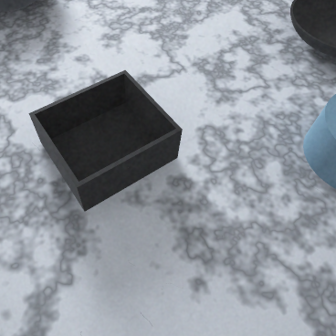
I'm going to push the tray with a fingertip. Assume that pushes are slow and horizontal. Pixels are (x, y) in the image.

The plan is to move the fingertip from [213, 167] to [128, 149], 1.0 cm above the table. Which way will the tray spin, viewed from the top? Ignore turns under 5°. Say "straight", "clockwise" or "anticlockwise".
anticlockwise
